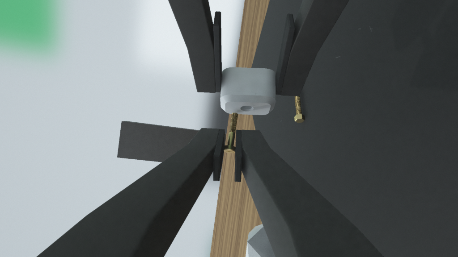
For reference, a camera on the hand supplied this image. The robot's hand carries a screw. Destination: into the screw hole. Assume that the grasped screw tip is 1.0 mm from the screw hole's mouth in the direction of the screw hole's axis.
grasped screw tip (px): [235, 113]
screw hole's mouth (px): [246, 108]
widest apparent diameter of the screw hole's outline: 10 px
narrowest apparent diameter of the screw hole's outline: 4 px
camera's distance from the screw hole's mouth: 12.7 cm
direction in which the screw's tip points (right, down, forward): [0.14, -0.92, 0.36]
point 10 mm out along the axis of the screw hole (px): [246, 129]
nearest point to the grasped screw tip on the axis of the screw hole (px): [246, 110]
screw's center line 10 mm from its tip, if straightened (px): [234, 134]
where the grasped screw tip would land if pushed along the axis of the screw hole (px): [235, 111]

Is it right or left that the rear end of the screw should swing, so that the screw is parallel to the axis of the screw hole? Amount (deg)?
6° right

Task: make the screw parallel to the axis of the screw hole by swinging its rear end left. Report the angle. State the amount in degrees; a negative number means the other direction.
-6

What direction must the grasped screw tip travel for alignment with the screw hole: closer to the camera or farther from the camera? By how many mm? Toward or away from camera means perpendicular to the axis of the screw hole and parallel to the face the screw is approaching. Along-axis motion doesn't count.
4.0 mm closer

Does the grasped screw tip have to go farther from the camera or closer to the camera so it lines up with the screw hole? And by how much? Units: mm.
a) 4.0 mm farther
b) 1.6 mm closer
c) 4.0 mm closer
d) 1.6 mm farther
c
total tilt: 6°
